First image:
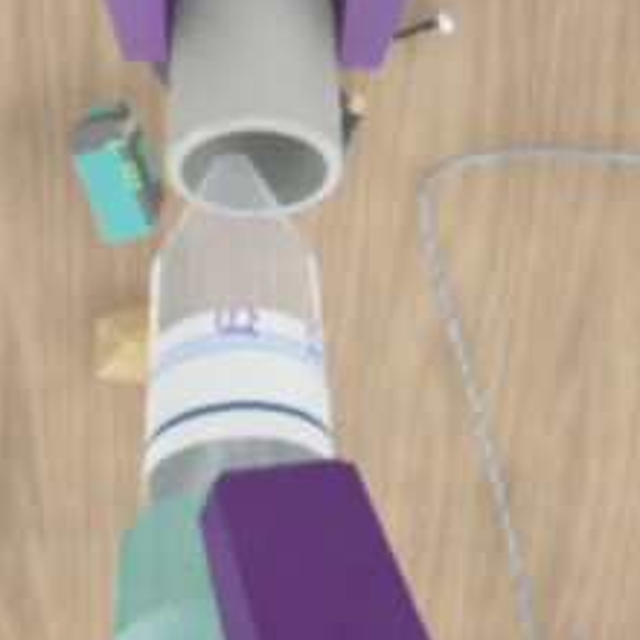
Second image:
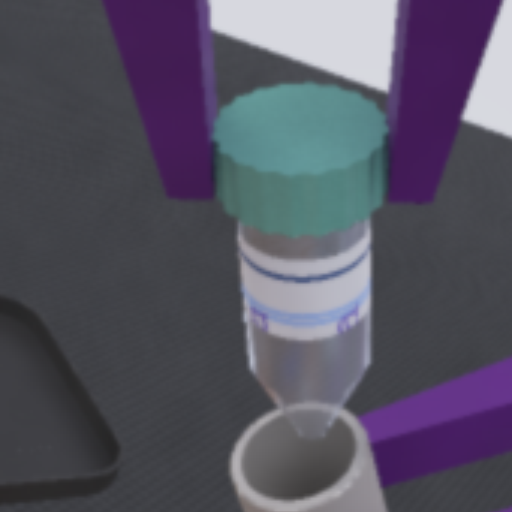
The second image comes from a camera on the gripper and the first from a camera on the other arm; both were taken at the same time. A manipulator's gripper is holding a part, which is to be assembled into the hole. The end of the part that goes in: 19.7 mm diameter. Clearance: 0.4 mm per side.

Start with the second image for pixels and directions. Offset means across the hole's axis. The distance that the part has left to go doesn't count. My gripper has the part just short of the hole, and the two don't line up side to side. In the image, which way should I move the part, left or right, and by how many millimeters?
Left, 3.6 mm

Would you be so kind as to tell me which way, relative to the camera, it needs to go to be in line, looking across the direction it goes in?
Toward the camera

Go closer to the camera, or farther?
Closer.

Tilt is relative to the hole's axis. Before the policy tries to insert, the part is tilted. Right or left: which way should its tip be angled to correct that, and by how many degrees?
Right, 9.9 degrees

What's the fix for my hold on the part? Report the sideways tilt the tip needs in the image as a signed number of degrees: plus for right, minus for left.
9.9°

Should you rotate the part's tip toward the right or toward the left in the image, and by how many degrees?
Toward the right, 9.9°
